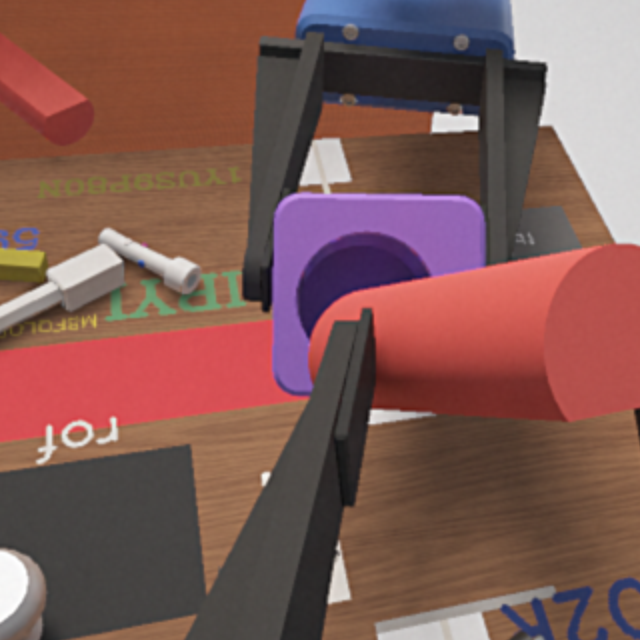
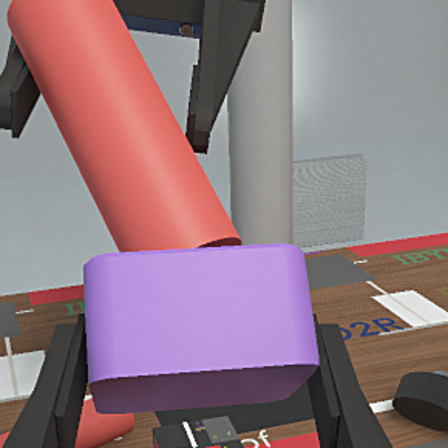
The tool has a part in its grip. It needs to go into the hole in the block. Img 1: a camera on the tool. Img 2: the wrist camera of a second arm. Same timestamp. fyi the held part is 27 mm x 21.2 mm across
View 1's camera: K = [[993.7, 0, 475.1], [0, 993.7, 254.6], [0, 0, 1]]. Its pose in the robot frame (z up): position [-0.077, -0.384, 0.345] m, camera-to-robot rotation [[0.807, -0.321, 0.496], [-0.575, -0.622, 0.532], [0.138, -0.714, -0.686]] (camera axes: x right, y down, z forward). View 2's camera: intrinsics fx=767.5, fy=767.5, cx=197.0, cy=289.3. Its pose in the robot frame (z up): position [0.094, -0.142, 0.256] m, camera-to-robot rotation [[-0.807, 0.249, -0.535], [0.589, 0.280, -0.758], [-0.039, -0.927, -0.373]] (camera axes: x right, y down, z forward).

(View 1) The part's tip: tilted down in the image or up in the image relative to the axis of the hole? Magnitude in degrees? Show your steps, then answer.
Tip at (373, 358)
50 mm back along its center line: (509, 352)
If it were straight, that would be at (393, 358)
The difference has a component of 5.7 px up in the image
At about 6.71 px/mm, that's 5.7 / 6.71 = 0.8 mm
Its rear end leans asin(0.8 / 50) = 1° that way, so its tip points down in the image
So: Down, 1°

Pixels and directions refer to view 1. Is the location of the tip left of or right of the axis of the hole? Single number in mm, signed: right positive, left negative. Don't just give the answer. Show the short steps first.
Tip at (373, 358), hole at (367, 301)
Gap along the axis ≈ 7.8 mm
Pushed straight in, it lands at (371, 358)
Its miss has a component of 4.7 px right
Scale that way ≈ 4.91 px/mm
Offset = 4.7 / 4.91 = 1.0 mm
So: +1.0

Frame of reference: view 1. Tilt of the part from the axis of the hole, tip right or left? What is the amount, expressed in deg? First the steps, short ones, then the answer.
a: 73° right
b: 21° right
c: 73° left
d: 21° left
Tip at (373, 358)
50 mm back along its center line: (509, 352)
If it were straight, that would be at (393, 358)
The difference has a component of 119.7 px right
At about 6.61 px/mm, that's 119.7 / 6.61 = 18.1 mm
Its rear end leans asin(18.1 / 50) = 21° that way, so its tip points left
So: d

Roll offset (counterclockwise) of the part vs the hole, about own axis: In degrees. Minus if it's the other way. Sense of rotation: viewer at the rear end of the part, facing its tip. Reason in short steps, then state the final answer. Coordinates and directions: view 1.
Across its tip, its midline runs from (366, 305) to (379, 412)
Matched to the hole, that would run from (373, 304) to (373, 413)
So it's rolled about 7° counterclockwise
So: +7

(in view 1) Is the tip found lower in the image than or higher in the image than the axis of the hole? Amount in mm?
Lower, 11.7 mm

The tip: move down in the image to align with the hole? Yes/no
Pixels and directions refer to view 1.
No

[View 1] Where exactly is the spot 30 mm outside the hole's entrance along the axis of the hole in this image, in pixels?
(375, 291)

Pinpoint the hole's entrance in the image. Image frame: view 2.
(201, 282)

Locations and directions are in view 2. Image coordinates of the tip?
(190, 267)

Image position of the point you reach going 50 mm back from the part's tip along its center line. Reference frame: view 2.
(102, 96)

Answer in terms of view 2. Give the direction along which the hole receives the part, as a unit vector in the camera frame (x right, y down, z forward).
[0.09, 0.95, -0.30]

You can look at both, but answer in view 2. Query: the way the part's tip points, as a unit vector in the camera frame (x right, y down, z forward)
[0.44, 0.87, -0.23]

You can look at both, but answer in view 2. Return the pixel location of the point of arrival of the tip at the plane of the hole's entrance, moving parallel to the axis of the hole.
(193, 298)

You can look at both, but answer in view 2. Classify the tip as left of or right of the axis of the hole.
Left

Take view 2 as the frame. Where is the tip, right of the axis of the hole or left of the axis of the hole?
Left

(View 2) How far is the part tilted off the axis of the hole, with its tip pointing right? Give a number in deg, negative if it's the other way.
+21
